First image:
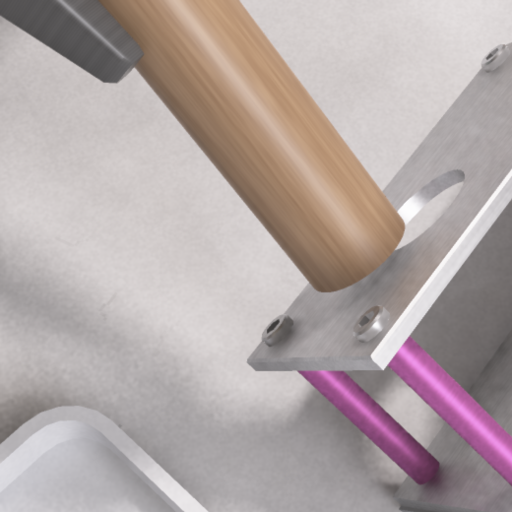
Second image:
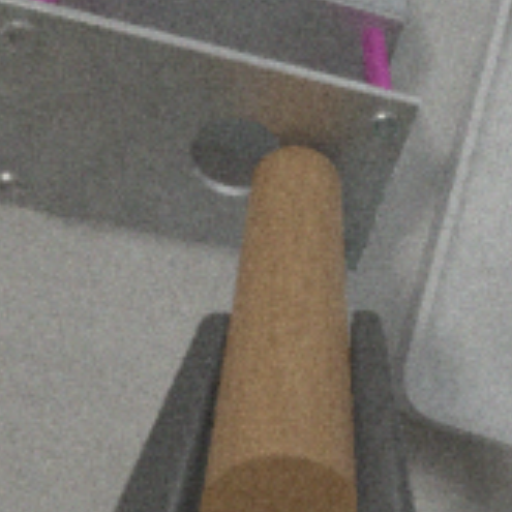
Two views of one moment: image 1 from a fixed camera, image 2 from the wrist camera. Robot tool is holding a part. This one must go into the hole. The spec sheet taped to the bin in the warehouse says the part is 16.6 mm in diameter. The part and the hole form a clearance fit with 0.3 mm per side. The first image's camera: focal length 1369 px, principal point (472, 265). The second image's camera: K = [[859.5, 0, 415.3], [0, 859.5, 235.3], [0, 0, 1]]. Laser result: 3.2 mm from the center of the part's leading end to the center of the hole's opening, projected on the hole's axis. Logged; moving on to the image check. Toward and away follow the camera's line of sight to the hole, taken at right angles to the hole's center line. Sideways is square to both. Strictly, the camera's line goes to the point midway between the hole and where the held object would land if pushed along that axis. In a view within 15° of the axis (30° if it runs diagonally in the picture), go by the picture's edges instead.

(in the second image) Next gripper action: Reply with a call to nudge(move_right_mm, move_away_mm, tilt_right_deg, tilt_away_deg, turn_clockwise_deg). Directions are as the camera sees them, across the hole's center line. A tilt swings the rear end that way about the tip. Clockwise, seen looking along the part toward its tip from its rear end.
nudge(-11.2, -3.5, 2, 9, 0)
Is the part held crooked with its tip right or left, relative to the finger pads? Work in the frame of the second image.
Left
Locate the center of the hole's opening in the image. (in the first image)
(421, 210)
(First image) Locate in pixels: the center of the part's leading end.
(358, 253)
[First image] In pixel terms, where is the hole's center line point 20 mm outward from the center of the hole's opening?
(330, 115)
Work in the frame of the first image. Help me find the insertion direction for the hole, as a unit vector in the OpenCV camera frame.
[0.65, 0.68, 0.35]
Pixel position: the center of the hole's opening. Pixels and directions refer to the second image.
(236, 157)
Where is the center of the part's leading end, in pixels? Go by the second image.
(296, 187)
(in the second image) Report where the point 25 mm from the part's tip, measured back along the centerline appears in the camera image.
(292, 255)
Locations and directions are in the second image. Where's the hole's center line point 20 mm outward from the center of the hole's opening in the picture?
(229, 224)
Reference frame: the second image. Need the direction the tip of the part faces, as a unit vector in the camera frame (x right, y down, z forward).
[-0.10, -0.49, 0.87]
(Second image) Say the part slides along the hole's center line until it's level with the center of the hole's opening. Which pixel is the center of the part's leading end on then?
(296, 177)
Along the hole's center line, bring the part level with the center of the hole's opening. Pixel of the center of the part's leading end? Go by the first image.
(372, 267)
